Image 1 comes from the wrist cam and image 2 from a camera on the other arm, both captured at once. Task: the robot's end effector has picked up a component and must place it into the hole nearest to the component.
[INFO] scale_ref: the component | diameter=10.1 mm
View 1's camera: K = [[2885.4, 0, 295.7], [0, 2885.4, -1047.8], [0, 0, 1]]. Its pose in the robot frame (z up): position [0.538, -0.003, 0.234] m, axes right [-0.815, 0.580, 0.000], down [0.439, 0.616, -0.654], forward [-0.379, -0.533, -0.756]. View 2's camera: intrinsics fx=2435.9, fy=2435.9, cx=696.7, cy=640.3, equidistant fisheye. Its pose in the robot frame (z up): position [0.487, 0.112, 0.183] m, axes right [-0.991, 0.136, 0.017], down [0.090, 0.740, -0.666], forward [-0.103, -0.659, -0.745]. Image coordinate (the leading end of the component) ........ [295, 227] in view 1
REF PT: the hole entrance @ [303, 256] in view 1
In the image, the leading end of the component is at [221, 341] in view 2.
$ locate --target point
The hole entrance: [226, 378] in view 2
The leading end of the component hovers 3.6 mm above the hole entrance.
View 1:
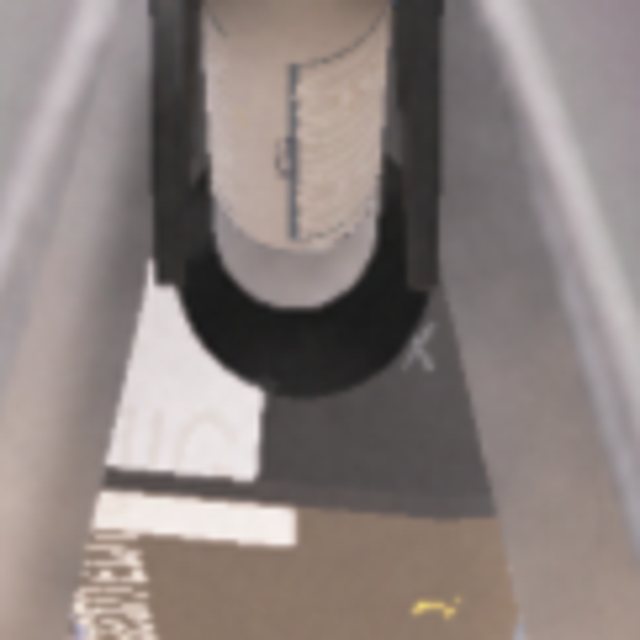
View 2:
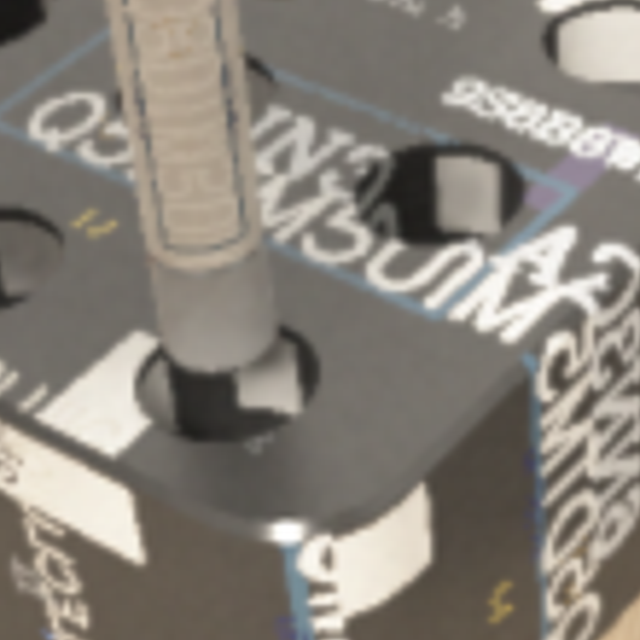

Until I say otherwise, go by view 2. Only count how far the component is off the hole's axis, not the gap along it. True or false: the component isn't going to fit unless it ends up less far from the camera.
True

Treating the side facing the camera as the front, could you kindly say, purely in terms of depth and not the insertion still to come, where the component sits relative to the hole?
Behind it
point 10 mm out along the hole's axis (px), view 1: [303, 205]
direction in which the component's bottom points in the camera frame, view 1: [0.00, 0.65, 0.76]
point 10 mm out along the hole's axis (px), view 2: [213, 291]
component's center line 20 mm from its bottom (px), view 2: [193, 159]
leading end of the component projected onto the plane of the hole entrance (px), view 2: [226, 371]
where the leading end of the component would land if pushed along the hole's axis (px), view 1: [295, 245]

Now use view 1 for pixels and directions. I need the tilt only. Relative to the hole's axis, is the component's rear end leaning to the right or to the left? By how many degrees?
0 deg
